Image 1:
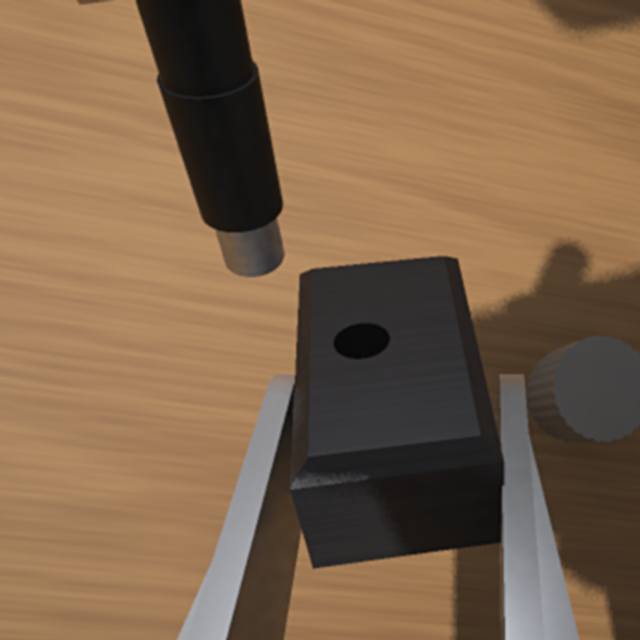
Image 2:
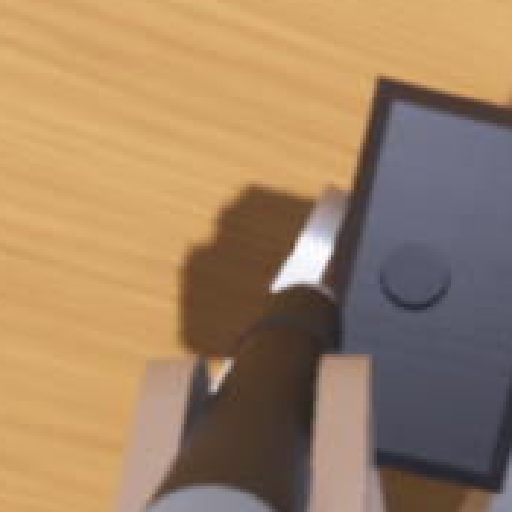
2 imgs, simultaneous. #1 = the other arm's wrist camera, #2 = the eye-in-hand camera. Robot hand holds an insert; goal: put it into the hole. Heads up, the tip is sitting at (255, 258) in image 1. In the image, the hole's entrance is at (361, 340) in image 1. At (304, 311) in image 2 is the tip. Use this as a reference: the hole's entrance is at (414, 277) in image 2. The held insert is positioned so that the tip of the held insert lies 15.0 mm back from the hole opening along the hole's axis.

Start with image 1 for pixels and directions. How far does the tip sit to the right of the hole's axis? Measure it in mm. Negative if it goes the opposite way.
-9.2
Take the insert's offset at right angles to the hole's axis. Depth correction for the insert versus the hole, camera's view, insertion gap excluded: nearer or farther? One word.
farther
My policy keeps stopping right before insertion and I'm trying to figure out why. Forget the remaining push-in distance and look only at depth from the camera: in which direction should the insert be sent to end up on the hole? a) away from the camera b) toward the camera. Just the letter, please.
a
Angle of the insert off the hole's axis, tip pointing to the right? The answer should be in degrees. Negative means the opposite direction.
0
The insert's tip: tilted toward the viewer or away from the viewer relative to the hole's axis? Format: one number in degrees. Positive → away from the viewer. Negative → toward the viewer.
6
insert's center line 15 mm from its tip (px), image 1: (220, 121)
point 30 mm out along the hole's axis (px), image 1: (321, 87)
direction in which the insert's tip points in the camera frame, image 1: [-0.02, 0.67, 0.74]
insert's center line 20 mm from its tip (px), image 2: (282, 371)
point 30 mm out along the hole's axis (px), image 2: (413, 310)
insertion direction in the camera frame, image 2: [-0.02, -0.10, 0.99]
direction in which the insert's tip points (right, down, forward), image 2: [-0.02, -0.21, 0.98]
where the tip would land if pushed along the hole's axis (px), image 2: (316, 295)
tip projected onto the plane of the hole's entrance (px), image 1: (284, 371)
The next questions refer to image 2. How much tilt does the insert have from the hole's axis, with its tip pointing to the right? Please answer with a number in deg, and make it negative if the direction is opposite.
0
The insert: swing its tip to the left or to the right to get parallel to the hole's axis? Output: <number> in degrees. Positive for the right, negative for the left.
0
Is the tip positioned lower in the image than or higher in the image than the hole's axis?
lower
